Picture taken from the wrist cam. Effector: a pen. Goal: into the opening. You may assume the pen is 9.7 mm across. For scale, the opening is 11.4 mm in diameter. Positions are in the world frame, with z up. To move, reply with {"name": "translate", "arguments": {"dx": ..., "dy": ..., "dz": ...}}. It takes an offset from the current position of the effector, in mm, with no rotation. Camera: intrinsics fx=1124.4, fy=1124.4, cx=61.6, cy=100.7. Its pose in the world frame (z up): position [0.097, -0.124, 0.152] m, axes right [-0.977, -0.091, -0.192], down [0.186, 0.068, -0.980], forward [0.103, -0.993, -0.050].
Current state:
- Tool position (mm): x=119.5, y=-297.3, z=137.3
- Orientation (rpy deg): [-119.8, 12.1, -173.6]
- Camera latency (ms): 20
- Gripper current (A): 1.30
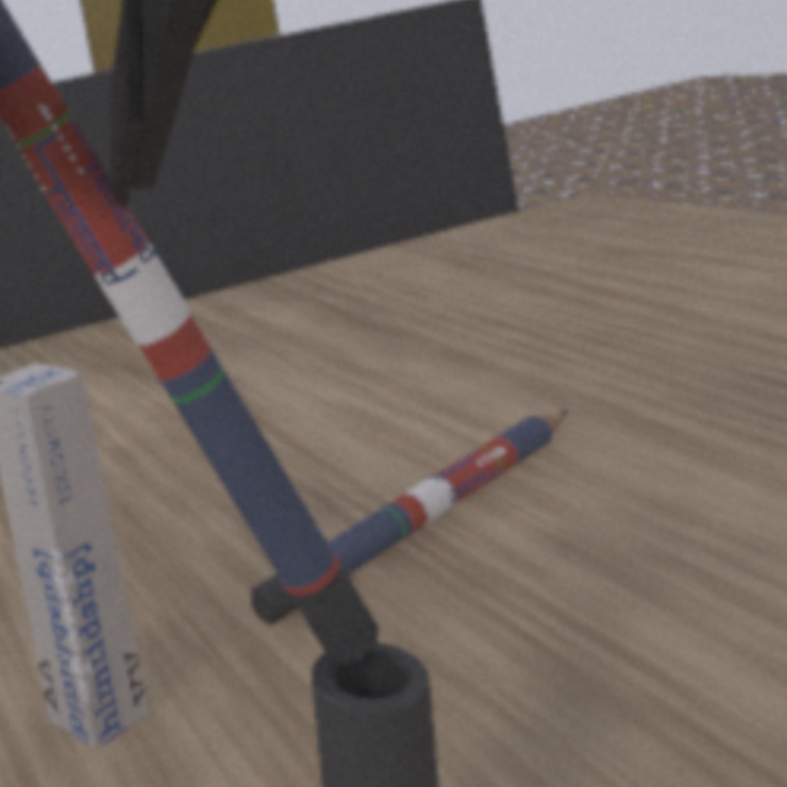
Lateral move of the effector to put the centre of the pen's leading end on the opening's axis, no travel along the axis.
{"name": "translate", "arguments": {"dx": -1.2, "dy": 5.0, "dz": -0.3}}
